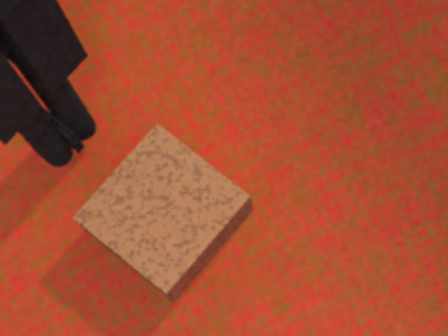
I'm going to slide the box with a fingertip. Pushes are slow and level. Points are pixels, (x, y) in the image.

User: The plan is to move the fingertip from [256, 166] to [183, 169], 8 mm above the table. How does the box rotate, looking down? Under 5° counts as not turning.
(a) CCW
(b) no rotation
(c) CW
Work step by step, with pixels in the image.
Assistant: In the image, it goes mostly left.
The center of mass is at [165, 213].
The push's line passes above the center of mass.
Pushing left, above the center of mass, turns it counterclockwise.
Answer: a
